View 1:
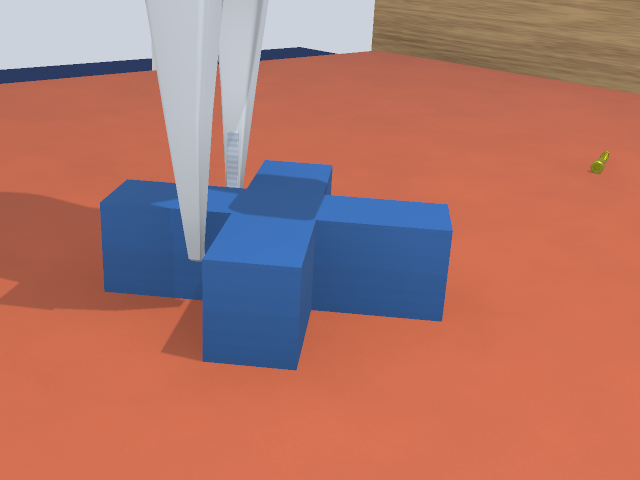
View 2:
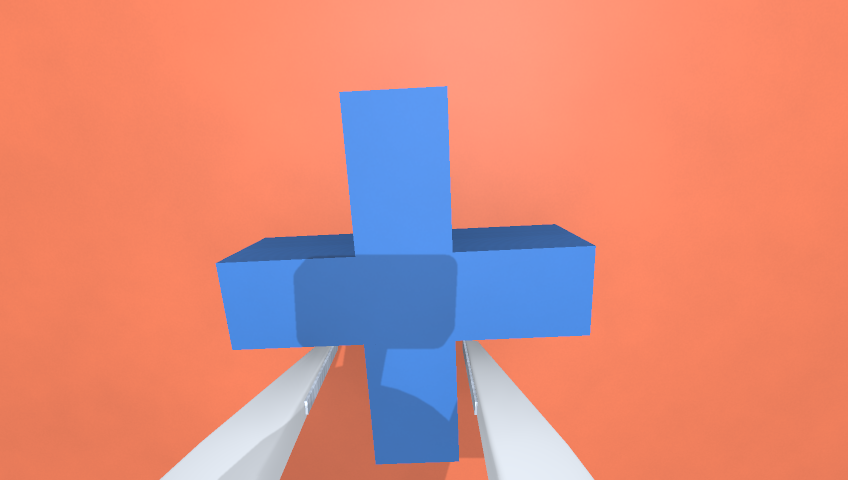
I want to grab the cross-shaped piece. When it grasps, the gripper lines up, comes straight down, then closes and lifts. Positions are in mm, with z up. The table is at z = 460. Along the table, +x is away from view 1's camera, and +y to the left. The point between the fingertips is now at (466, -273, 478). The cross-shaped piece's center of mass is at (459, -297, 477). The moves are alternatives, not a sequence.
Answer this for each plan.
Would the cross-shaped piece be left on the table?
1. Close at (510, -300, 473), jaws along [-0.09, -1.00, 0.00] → No.
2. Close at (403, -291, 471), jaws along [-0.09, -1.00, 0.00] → No.
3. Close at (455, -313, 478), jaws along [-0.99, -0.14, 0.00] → Yes.
